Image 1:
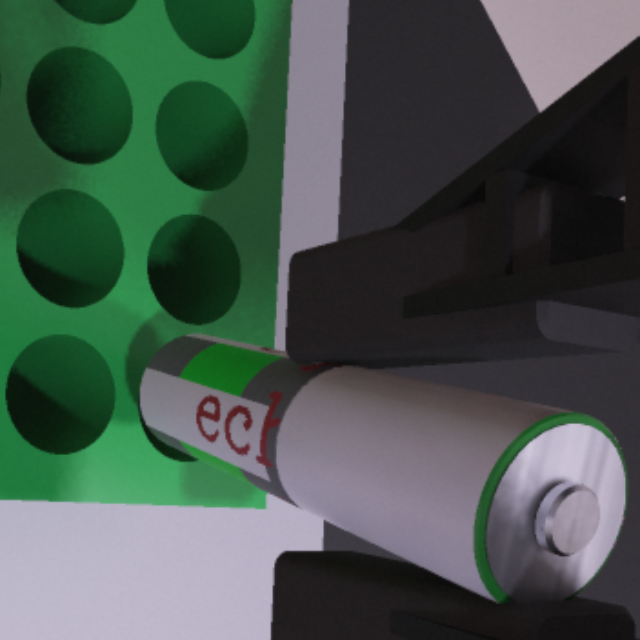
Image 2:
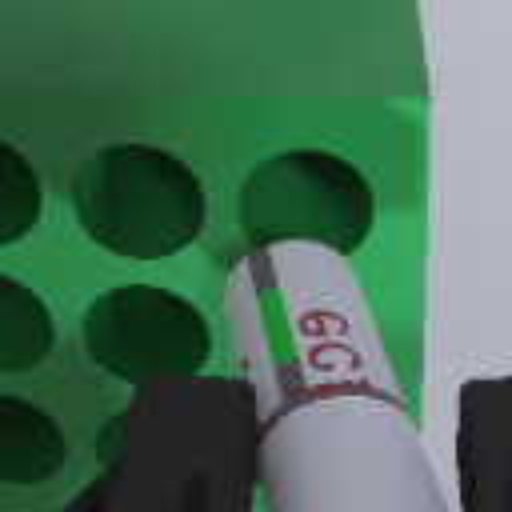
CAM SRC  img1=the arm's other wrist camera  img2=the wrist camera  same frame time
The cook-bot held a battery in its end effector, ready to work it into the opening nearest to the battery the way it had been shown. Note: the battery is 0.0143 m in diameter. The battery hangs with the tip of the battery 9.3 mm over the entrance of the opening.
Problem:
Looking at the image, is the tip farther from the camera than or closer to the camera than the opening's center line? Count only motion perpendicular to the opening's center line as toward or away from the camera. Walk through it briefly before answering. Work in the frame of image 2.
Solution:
Image 2: tip at (290,293), opening at (305,209)
Image 1: tip at (190,391), opening at (187,405)
Let g be the gap along the axis, d the offset away from image 2's camera, and s the offset to the right in image 2
s ≈ -0.8 mm
In image 2 it looks 9.5 mm out along the axis: 0.47 g + 0.88 d = 9.5
In image 1 it looks 0.4 mm out along the axis: 0.54 g - 0.83 d - 0.15 s = 0.4
Solving: g = 9.4 mm, d = 5.8 mm
So: farther
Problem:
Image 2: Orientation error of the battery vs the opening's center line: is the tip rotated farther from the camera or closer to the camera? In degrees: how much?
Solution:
closer, 1°
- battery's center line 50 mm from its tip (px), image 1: (558,516)
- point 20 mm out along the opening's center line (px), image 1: (283,403)
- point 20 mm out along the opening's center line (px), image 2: (297,302)
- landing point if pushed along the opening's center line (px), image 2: (294,251)
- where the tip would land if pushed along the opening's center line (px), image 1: (151,393)
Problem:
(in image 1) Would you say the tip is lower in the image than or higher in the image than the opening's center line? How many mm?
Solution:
higher, 1.9 mm
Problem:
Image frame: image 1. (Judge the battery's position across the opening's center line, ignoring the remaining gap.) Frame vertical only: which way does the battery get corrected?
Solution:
Toward the bottom
